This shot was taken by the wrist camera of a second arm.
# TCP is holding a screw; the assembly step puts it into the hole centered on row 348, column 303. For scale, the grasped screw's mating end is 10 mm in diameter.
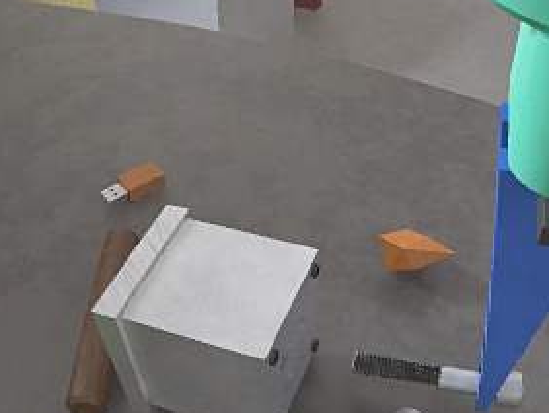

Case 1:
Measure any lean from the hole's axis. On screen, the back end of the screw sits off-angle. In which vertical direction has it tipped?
Up
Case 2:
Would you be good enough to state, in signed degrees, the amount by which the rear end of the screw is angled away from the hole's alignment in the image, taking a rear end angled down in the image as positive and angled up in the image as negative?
-5°
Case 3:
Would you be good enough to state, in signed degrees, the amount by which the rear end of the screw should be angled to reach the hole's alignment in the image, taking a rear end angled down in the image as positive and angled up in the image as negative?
+5°
